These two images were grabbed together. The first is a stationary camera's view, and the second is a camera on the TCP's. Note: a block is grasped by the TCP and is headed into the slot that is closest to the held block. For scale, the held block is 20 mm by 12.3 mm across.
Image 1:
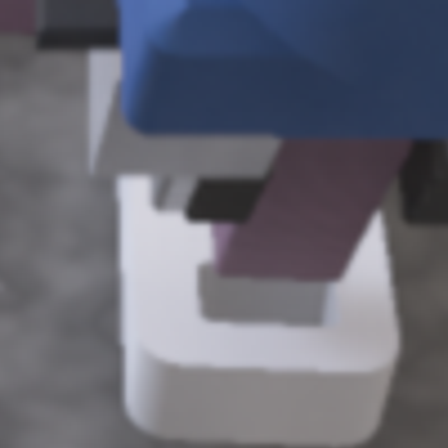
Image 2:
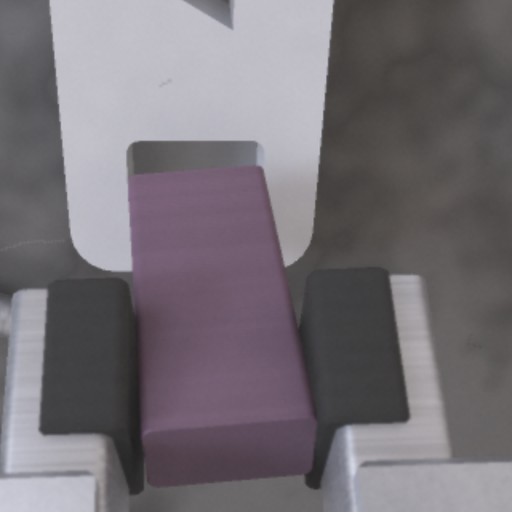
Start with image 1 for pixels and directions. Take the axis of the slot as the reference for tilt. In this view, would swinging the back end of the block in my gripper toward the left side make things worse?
No
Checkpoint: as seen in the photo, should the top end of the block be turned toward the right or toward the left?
left
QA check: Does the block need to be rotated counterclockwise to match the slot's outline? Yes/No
No
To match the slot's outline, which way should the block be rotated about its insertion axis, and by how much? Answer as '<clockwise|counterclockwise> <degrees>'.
clockwise 2
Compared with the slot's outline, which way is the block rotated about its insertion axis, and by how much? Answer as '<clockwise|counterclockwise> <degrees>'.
counterclockwise 2
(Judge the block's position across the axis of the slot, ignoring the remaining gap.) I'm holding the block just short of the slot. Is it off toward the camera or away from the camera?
It's off away from the camera.
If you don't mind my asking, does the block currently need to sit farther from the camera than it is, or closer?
closer
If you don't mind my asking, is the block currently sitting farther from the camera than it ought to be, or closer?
farther
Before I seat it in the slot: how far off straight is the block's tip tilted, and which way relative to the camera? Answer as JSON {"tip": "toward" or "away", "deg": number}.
{"tip": "away", "deg": 13}
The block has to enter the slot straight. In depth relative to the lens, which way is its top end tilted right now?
Toward the lens
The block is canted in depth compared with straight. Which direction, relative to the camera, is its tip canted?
Away from the camera
